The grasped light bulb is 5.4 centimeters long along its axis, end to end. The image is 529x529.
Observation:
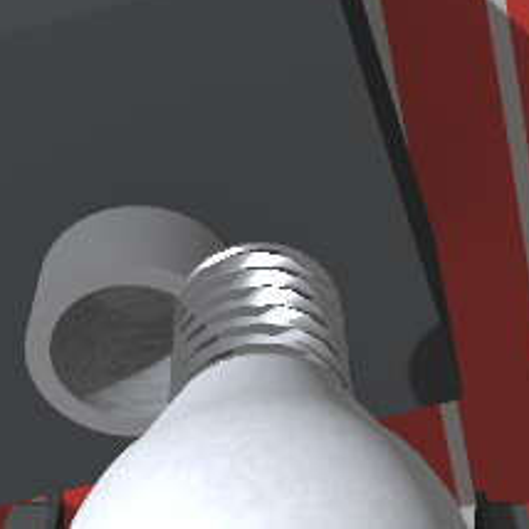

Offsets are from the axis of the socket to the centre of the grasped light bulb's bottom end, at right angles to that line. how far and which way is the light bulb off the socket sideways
13 mm right
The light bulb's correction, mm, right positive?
-13 mm
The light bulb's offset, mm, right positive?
13 mm
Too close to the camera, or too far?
Too close.
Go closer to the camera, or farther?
Farther.
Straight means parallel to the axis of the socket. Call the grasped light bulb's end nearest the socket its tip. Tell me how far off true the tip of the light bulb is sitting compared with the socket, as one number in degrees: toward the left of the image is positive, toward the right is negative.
2°
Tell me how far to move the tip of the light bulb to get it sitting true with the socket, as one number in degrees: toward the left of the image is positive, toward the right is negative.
-2°
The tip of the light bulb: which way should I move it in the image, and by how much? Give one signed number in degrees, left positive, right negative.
-2°
